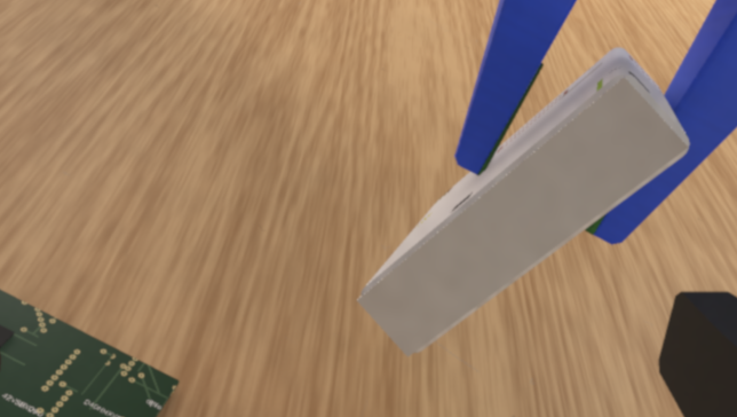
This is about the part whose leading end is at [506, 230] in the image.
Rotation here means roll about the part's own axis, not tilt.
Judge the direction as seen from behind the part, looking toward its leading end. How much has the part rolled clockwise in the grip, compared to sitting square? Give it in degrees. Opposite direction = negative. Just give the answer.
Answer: -19
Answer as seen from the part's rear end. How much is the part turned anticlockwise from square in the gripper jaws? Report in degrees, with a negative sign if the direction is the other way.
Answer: 19
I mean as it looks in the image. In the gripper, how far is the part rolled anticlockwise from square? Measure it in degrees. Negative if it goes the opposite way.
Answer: -19
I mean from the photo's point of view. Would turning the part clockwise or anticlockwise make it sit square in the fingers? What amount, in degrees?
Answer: anticlockwise, 19°
